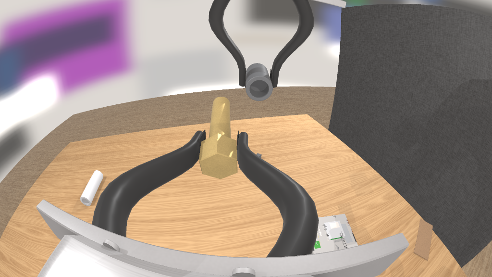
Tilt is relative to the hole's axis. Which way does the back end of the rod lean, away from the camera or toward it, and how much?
Away from the camera, 3.5 degrees.

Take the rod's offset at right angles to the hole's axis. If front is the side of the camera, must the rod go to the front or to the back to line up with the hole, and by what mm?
To the front, 13.2 mm.

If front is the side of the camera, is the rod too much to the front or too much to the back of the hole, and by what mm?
Too much to the back, 13.2 mm.

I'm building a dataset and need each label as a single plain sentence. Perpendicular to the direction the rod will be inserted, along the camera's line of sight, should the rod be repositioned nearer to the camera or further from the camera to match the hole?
It should be repositioned nearer to the camera.

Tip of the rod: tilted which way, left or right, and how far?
5.6° to the left

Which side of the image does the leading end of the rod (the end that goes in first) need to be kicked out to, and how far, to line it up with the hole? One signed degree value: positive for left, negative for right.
-5.6°

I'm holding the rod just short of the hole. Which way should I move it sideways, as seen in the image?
Right.

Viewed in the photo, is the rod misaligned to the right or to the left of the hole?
Left
